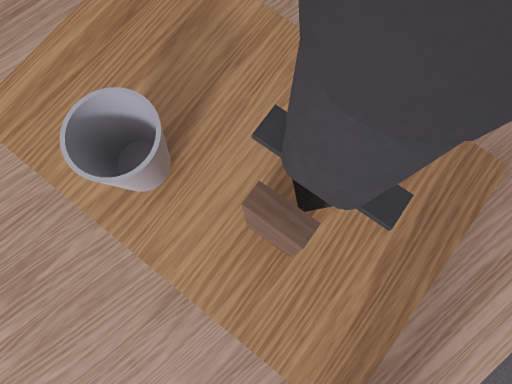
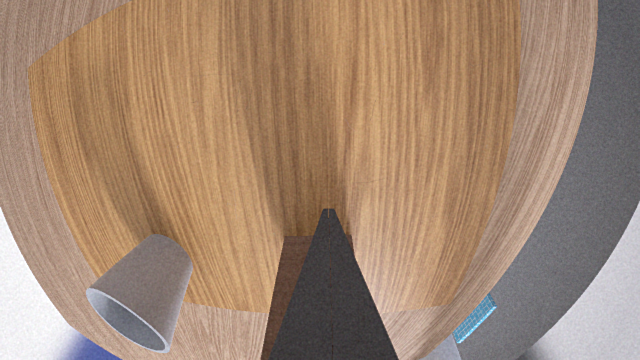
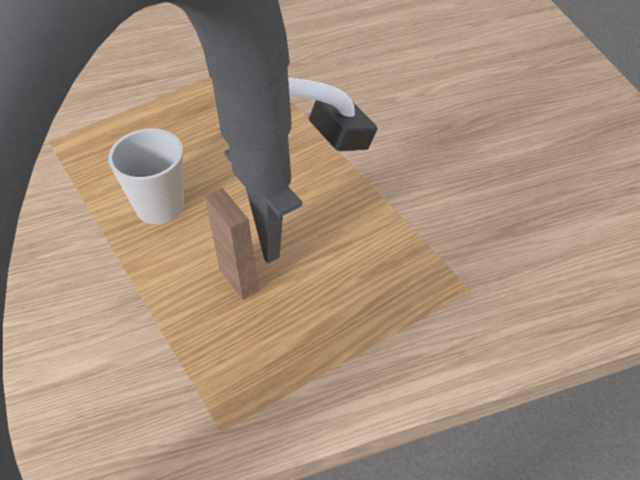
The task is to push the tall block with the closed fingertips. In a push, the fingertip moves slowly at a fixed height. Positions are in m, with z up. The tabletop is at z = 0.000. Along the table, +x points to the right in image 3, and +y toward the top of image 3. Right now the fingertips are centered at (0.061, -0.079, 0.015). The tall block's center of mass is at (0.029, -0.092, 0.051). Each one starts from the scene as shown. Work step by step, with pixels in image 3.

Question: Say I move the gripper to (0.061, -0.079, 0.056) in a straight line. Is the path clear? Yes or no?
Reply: Path of the gripper's tip: (272, 259) to (268, 231)
Height above the table: 0.015 m to 0.056 m
Nothing is in the way.
Answer: Yes

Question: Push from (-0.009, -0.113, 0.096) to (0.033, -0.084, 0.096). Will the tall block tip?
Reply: Center of mass: (233, 245)
Path: (179, 232) to (231, 205)
The push is 0.096 m up, and the edge of the base is 0.009 m past the center of mass.
Tipping takes table friction over about 0.1, and most tables have more.
Answer: Yes.

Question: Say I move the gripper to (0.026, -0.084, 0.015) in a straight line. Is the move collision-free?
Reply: Path of the gripper's tip: (272, 259) to (234, 264)
Height above the table: 0.015 m to 0.015 m
After 0.019 m, a finger hits the tall block at (223, 190).
Answer: No

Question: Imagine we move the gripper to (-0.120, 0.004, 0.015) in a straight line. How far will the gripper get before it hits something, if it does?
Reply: Path of the gripper's tip: (272, 259) to (97, 198)
Height above the table: 0.015 m to 0.015 m
After 0.033 m, a finger hits the tall block at (223, 189).
Answer: About 0.033 m

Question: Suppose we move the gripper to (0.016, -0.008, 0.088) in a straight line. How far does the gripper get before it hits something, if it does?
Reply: Path of the gripper's tip: (272, 259) to (220, 151)
Height above the table: 0.015 m to 0.088 m
Nothing is in the way.
Answer: All the way
